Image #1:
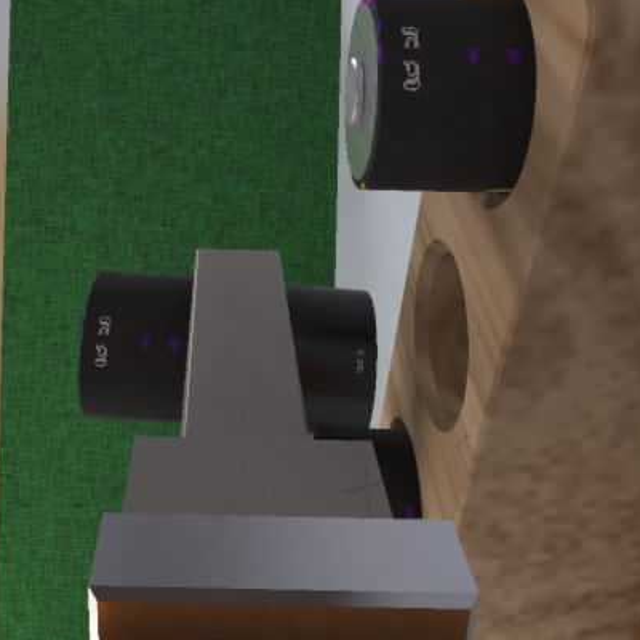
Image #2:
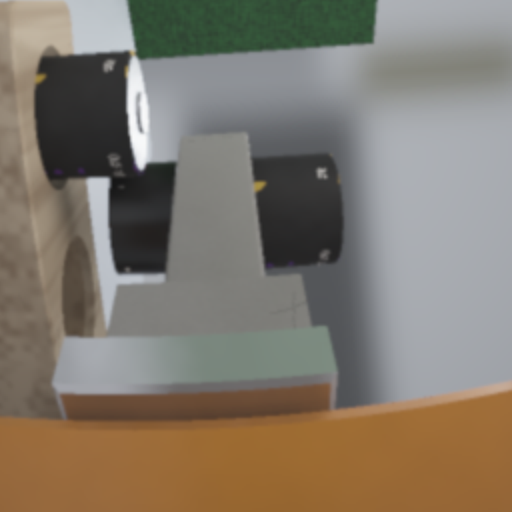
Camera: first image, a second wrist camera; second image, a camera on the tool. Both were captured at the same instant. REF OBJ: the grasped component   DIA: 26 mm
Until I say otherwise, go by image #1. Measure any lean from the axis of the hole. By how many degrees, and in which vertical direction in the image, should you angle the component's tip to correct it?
3.0° up
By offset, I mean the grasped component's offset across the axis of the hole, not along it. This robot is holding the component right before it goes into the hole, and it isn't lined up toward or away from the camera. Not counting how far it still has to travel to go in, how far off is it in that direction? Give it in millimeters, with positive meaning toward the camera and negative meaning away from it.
-18 mm
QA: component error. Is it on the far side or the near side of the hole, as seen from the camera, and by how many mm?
Far side, 18 mm
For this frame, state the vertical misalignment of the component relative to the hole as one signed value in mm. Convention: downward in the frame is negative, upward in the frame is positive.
-5 mm
